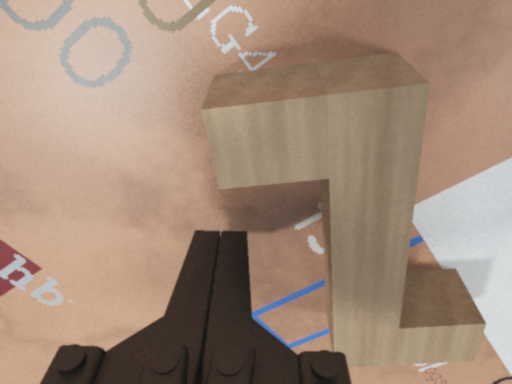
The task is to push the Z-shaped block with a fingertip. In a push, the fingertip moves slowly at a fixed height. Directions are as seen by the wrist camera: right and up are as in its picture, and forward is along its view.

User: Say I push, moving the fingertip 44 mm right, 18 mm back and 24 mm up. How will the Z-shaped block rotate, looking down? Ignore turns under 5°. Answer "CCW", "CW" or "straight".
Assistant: CW

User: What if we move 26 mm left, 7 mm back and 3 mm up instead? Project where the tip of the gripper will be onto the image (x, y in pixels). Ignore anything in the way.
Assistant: [106, 248]

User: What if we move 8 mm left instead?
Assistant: [189, 255]
